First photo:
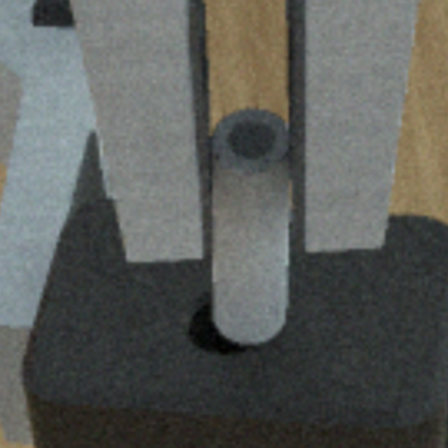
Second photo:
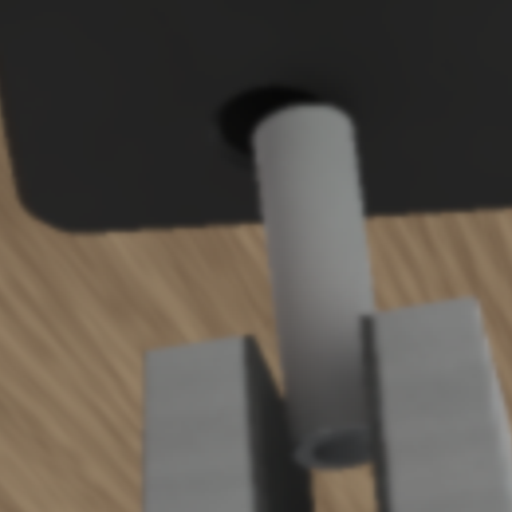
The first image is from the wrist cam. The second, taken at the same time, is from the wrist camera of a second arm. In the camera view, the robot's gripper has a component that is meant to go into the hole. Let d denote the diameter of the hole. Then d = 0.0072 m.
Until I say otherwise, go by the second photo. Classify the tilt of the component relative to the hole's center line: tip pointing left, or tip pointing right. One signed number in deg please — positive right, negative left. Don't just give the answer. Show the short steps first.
Tip at (302, 133)
20 mm back along its center line: (335, 400)
If it were straight, that would be at (313, 373)
The difference has a component of 21.3 px right
At about 15.67 px/mm, that's 21.3 / 15.67 = 1.4 mm
Its back end leans asin(1.4 / 20) = 4° that way, so its tip points left
Answer: -4
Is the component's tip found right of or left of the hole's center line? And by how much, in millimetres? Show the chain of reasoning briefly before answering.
Tip at (302, 133), hole at (271, 130)
Gap along the axis ≈ 0.7 mm
Pushed straight in, it lands at (302, 124)
Its miss has a component of 30.7 px right
Scale that way ≈ 14.8 px/mm
Offset = 30.7 / 14.8 = 2.1 mm
Answer: Right, 2.1 mm
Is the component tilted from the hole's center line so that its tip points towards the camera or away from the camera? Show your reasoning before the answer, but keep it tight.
Tip at (302, 133)
20 mm back along its center line: (335, 400)
If it were straight, that would be at (313, 373)
The difference has a component of 33.5 px away from the camera
At about 9.23 px/mm, that's 33.5 / 9.23 = 3.6 mm
Its back end leans asin(3.6 / 20) = 10° that way, so its tip points towards the camera
Answer: Towards
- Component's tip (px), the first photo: (249, 313)
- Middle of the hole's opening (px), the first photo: (227, 320)
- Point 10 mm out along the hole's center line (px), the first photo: (222, 236)
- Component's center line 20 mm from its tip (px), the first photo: (251, 168)
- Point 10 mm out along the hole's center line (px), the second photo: (276, 245)
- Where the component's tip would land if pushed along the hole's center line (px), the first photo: (250, 319)
